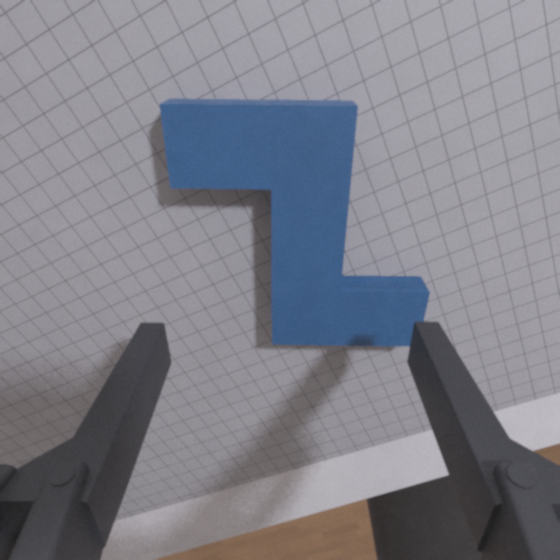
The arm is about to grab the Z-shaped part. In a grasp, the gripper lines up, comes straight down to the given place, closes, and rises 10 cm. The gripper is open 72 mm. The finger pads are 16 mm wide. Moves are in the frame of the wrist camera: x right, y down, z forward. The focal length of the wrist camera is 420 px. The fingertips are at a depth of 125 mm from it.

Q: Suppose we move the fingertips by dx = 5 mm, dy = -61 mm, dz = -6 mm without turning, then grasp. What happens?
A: A finger hits the Z-shaped part on the way in.
